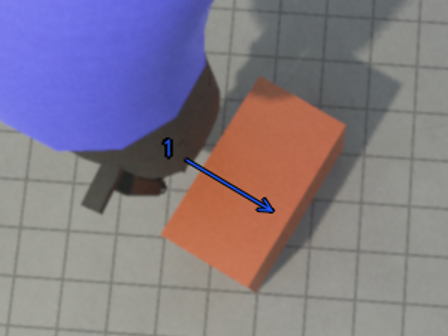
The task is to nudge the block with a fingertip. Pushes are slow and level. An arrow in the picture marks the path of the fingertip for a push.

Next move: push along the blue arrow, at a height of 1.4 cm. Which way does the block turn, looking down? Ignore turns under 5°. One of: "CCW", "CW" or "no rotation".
CCW
